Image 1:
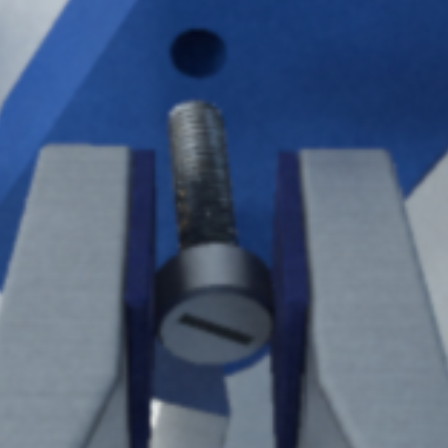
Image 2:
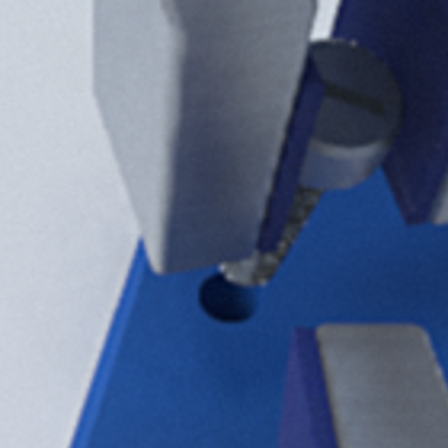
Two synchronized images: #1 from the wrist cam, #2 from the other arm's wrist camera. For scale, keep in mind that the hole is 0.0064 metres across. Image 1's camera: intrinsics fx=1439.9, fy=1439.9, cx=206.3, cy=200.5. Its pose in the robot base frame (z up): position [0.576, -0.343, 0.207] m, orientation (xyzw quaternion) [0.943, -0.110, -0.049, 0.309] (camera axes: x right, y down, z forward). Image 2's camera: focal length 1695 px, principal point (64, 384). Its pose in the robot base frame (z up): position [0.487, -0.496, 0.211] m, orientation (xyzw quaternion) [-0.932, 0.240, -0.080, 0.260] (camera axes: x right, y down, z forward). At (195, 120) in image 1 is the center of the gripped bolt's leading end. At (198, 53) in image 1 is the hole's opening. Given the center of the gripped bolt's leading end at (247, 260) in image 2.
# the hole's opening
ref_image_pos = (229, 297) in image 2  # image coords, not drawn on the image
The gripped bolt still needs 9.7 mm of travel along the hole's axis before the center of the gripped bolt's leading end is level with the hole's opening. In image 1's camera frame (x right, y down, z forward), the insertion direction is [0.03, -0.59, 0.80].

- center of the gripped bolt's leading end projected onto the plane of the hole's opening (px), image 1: (198, 72)
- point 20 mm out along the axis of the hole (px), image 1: (192, 157)
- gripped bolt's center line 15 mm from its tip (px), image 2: (292, 179)
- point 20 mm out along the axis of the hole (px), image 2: (252, 172)
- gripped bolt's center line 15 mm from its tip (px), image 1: (205, 223)
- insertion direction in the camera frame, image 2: [-0.02, 0.52, 0.85]
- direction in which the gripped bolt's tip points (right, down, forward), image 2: [-0.16, 0.40, 0.90]
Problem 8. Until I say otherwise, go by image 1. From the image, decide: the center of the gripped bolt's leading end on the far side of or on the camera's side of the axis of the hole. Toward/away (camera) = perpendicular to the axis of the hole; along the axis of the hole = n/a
far side
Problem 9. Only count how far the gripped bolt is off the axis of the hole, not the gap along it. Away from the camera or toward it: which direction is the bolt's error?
Away from the camera.
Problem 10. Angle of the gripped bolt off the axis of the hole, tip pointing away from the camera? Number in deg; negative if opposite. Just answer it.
-9
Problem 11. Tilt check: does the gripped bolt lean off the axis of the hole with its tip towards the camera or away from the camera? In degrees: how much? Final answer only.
9 deg towards
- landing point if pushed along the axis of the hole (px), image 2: (236, 316)
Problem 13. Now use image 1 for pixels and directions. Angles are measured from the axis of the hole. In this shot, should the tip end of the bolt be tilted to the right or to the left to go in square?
It should be tilted to the right.
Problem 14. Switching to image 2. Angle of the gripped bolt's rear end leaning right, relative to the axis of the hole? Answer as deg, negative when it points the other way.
9
